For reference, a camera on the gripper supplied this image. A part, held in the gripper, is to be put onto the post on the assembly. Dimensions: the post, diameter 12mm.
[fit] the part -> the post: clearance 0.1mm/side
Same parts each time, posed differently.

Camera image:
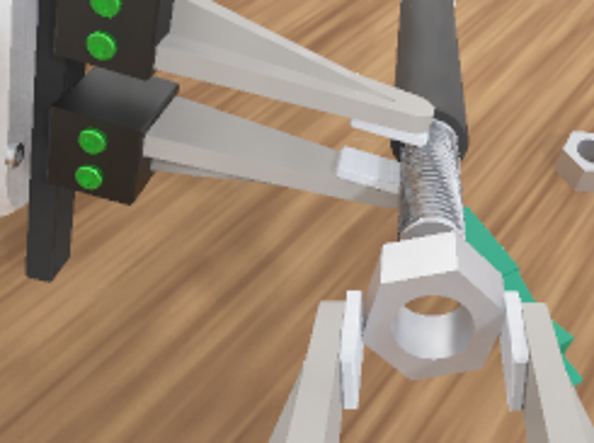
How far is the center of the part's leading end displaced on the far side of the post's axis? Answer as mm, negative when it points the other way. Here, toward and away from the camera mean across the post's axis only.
0.0
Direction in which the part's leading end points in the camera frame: [0.00, -0.54, 0.84]
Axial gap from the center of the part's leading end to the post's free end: 10.5 mm

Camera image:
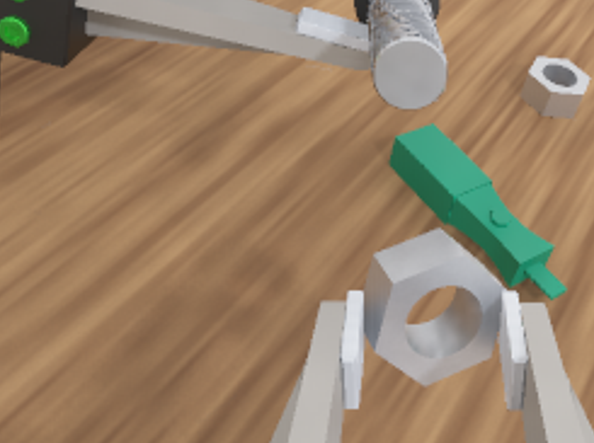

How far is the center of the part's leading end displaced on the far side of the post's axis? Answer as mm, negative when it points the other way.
+31.3
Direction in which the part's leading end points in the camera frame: [-0.34, -0.39, 0.86]
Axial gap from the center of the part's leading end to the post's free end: 11.7 mm
